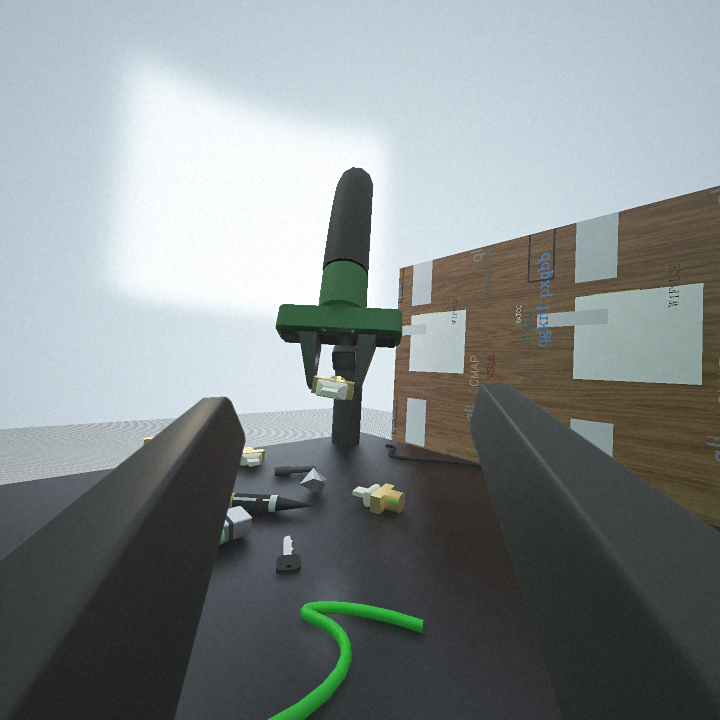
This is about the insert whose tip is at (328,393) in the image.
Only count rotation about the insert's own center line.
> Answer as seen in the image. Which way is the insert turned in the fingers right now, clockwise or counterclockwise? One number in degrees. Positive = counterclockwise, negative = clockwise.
-7
